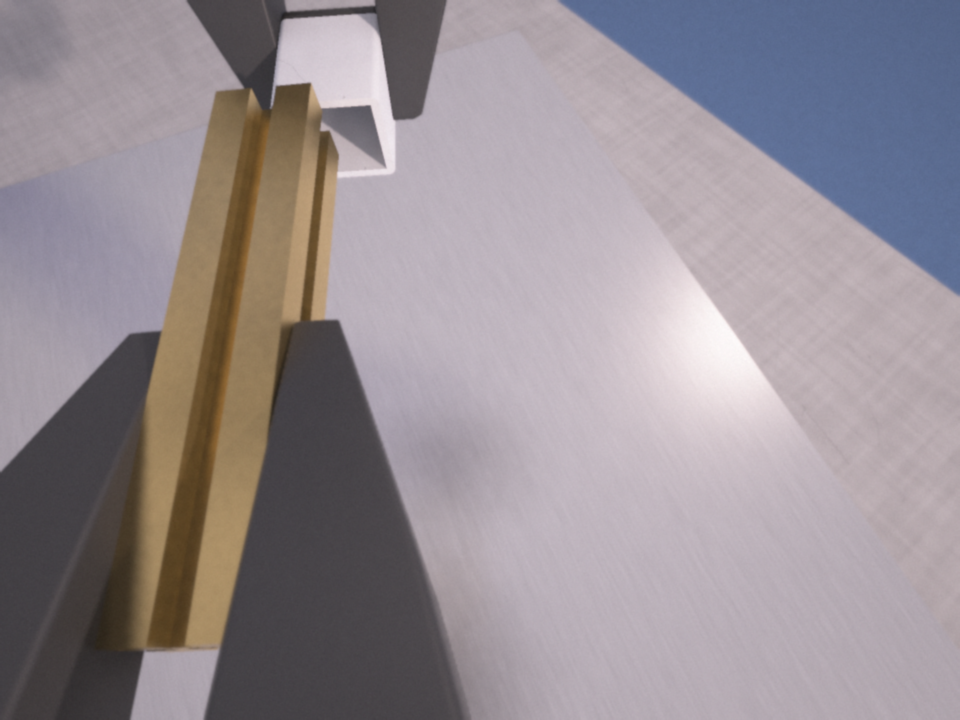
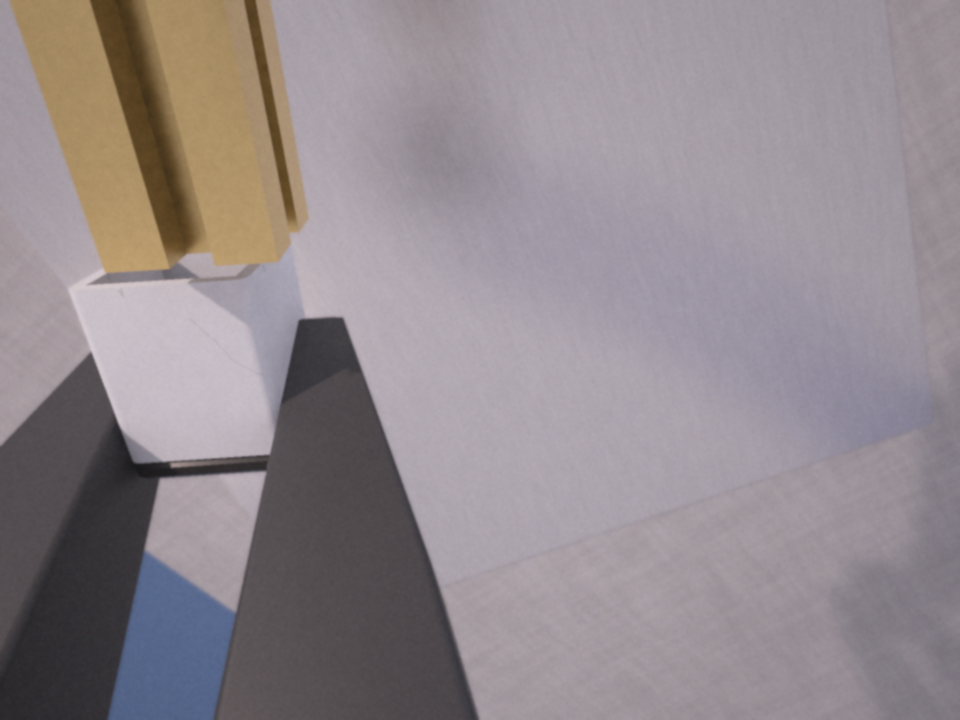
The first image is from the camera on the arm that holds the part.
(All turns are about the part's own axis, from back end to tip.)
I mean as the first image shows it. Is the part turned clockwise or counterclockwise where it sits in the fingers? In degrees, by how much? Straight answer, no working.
2.2° counterclockwise
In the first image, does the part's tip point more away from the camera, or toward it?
Away
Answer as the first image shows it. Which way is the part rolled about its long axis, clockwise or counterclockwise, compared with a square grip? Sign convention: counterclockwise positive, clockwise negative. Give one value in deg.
2.2
